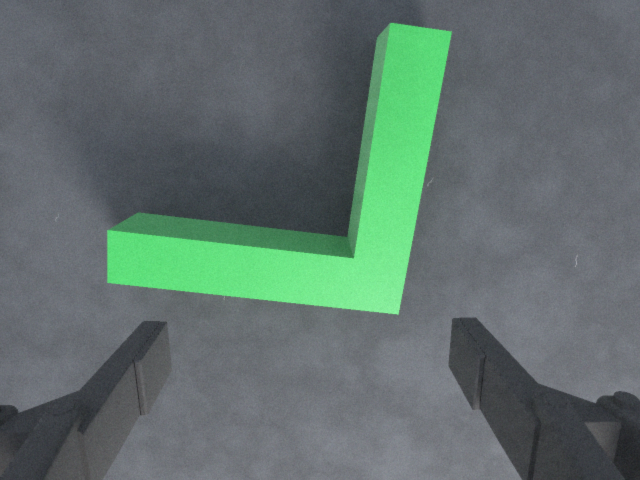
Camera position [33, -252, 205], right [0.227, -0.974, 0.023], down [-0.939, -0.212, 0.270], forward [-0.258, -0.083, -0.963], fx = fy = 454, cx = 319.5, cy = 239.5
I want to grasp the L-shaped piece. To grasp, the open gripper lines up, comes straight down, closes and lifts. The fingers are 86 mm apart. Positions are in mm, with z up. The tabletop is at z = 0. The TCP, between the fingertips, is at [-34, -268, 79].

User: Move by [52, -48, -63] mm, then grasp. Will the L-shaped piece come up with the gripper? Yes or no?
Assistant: Yes

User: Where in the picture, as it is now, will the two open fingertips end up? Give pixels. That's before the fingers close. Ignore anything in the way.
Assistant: [346, 184] and [549, 183]

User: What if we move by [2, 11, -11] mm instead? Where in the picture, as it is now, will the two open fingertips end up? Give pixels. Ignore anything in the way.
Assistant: [145, 318] and [408, 315]

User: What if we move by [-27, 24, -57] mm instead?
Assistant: [144, 324] and [341, 322]

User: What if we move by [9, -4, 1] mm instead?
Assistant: [185, 323] and [471, 320]
